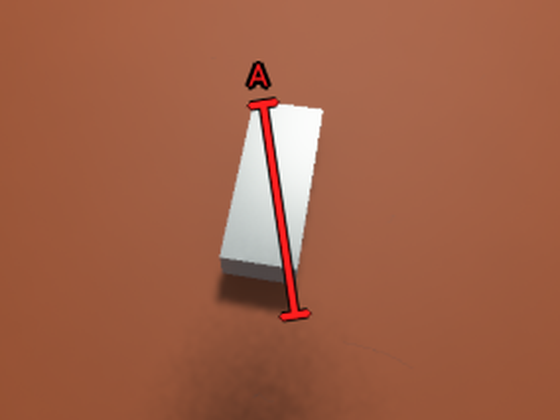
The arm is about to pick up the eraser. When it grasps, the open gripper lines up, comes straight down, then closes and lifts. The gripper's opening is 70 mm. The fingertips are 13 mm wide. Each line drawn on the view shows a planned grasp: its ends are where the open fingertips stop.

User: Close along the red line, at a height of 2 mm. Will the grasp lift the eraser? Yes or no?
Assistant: Yes
